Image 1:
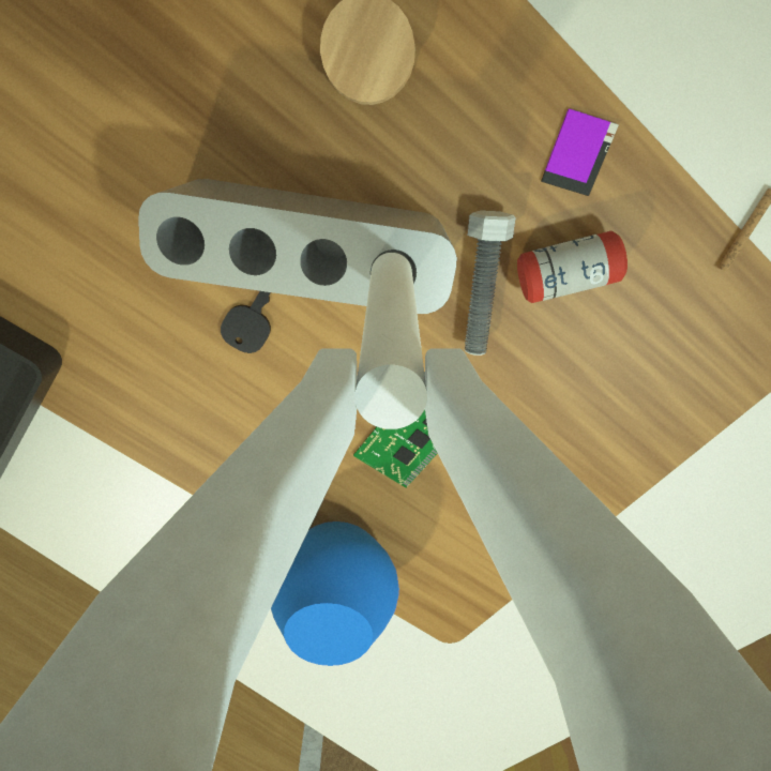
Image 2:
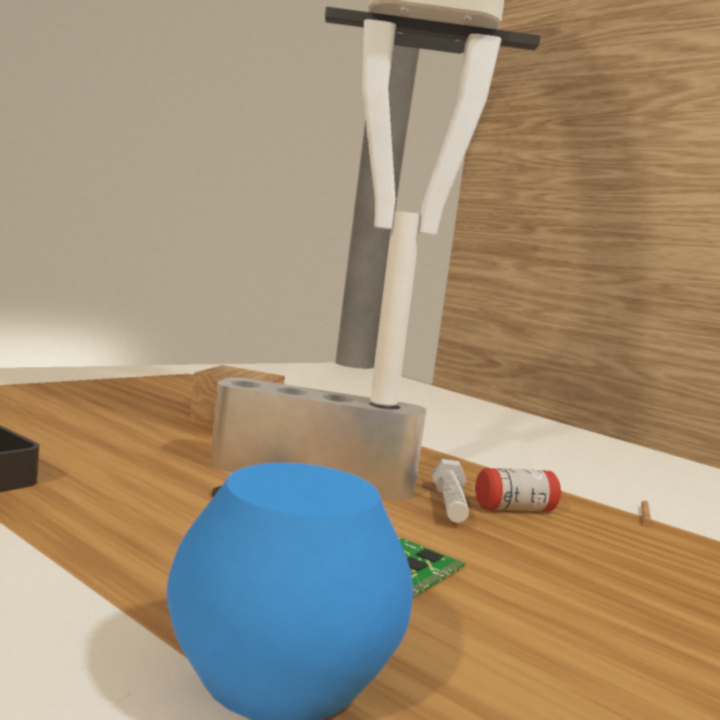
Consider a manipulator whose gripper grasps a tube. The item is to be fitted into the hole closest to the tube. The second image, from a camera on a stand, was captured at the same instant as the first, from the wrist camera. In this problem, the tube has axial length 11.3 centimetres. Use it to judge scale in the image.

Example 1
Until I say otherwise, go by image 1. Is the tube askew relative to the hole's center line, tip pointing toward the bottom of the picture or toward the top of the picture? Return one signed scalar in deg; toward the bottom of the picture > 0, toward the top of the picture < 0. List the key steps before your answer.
Tip at x=391, y=272
50 mm back along its center line: x=391, y=310
If it were straight, that would be at x=392, y=310
The difference has a component of 0.0 px toward the bottom of the picture
At about 2.91 px/mm, that's 0.0 / 2.91 = 0.0 mm
Its tail end leans asin(0.0 / 50) = 0° that way
Answer: 0
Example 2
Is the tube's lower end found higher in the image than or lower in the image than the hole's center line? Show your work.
Tip at x=391, y=272, hole at x=393, y=273
Gap along the axis ≈ 1.4 mm
Pushed straight in, it lands at x=391, y=271
Its miss has a component of 1.7 px toward the top of the picture
Scale that way ≈ 2.4 px/mm
Offset = 1.7 / 2.4 = 0.7 mm
Answer: higher
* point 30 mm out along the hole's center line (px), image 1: x=394, y=294
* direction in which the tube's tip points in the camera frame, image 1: [0.01, -0.44, 0.90]
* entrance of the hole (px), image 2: x=384, y=405
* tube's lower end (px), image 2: x=383, y=402
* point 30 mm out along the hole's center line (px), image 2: x=391, y=356
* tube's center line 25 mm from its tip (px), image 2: x=388, y=362
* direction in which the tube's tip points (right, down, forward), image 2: [-0.12, 0.98, 0.15]
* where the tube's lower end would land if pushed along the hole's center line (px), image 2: x=383, y=405
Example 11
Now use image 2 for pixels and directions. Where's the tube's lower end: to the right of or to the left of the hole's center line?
left
